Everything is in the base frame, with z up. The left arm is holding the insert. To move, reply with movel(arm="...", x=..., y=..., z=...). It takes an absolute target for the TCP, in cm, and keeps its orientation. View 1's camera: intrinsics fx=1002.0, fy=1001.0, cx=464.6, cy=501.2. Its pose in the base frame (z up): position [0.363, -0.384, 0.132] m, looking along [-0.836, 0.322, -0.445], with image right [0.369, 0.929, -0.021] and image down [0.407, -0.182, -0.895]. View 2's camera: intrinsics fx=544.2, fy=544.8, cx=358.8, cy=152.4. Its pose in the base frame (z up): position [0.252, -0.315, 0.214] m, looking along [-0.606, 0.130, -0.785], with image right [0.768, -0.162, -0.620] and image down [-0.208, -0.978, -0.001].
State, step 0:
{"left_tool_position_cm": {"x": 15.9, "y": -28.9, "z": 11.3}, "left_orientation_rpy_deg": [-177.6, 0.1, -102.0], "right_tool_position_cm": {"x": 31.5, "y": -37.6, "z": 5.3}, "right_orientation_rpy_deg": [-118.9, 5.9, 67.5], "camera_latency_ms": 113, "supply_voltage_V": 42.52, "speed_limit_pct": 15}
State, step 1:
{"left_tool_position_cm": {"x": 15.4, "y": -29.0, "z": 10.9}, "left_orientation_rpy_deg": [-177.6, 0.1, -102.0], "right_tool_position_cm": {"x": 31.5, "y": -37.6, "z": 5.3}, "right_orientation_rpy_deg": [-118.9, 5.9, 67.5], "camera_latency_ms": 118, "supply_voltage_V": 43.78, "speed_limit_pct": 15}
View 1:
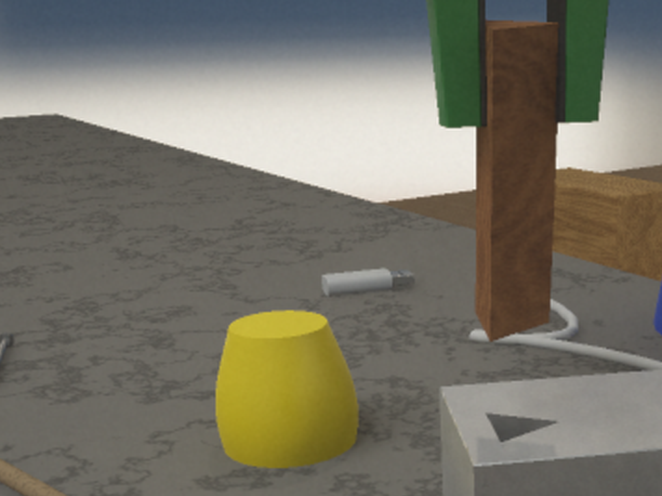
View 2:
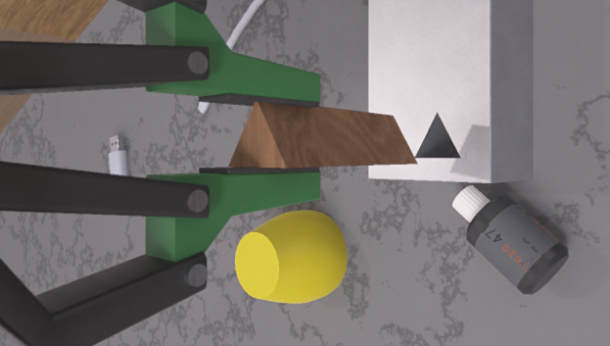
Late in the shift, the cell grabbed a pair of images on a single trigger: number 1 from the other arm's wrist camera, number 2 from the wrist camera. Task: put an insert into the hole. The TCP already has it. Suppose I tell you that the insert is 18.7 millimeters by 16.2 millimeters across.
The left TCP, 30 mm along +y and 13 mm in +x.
movel(arm="left", x=16.7, y=-26.0, z=10.9)
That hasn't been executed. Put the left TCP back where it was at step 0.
movel(arm="left", x=15.9, y=-28.9, z=11.3)
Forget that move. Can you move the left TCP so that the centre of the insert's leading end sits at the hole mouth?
movel(arm="left", x=15.7, y=-28.9, z=8.4)
